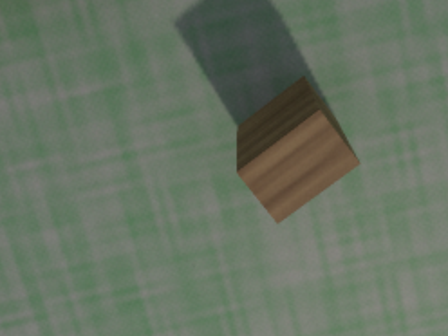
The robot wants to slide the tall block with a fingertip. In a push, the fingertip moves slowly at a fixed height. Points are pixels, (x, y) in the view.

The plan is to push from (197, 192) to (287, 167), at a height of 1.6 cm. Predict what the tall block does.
It slides, and turns counterclockwise by about 40° (seen from above).
